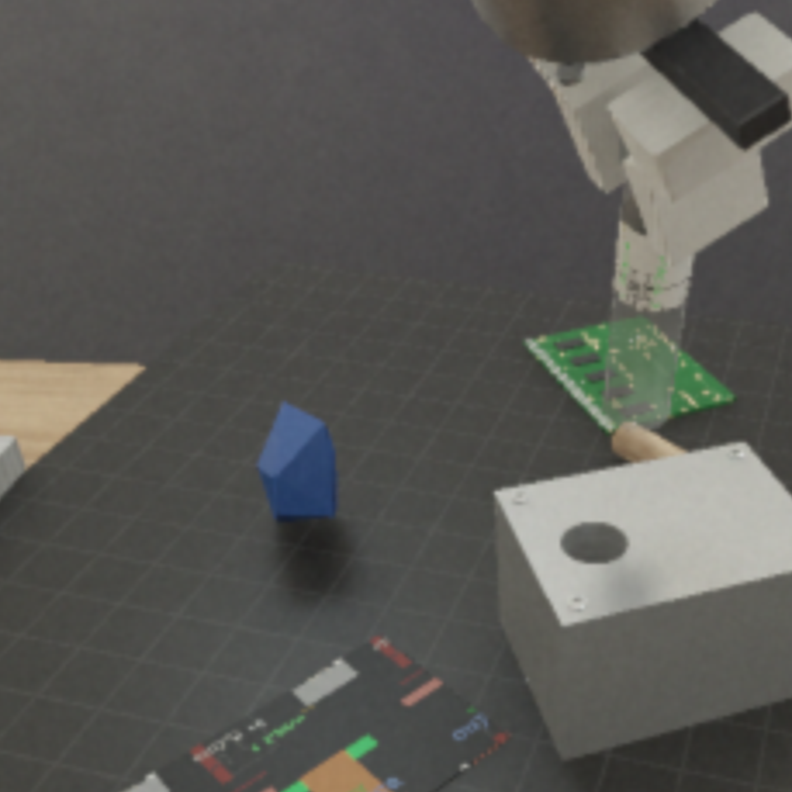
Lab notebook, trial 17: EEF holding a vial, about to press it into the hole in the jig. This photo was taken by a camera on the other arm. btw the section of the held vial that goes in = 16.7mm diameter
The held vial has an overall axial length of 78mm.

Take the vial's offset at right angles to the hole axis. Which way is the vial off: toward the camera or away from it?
Away from the camera, 19.7 mm.

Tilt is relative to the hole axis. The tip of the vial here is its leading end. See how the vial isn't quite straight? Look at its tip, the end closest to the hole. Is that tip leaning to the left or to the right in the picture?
Left

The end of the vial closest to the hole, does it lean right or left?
It leans left.

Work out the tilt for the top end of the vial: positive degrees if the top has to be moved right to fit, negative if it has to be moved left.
-3.0°

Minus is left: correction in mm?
-9.2 mm

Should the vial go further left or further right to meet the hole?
left

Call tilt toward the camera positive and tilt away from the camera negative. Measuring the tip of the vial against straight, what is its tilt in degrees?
-12.4°

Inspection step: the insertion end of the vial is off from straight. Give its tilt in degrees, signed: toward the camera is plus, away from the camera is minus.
-12.4°

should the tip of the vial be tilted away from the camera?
no
